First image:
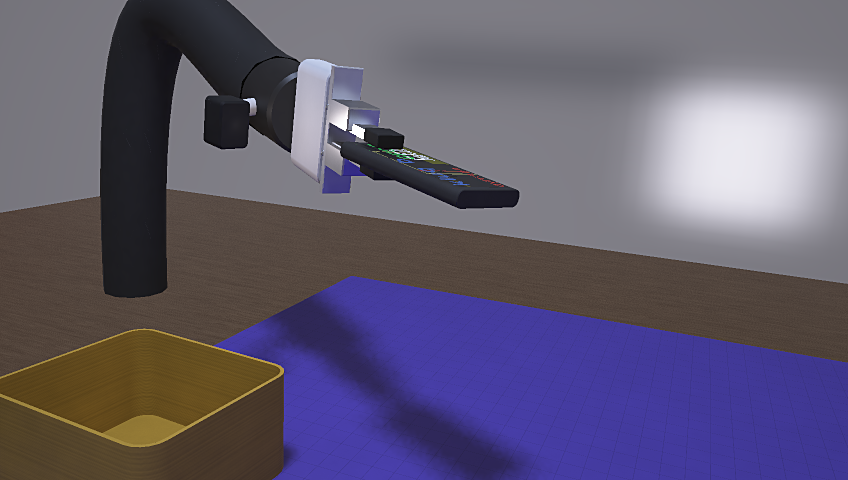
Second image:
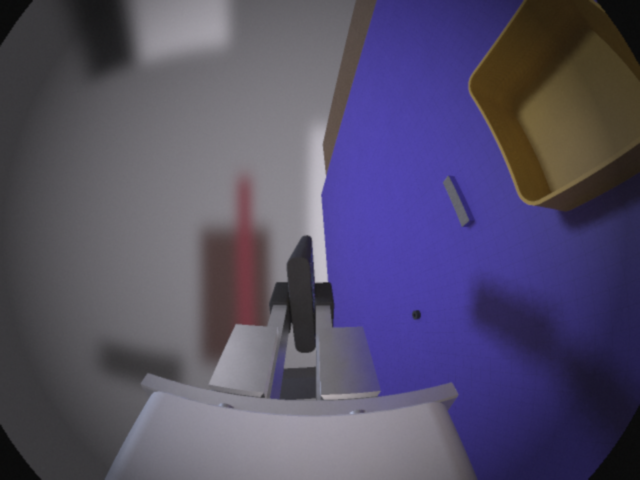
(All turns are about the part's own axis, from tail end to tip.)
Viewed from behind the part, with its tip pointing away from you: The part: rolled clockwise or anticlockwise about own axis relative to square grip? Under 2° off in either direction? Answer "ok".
Anticlockwise
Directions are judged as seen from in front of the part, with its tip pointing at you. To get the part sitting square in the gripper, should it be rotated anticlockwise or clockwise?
Anticlockwise
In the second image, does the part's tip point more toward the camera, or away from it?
Away
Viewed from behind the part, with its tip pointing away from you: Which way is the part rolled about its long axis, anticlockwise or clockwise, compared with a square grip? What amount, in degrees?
Anticlockwise, 4°
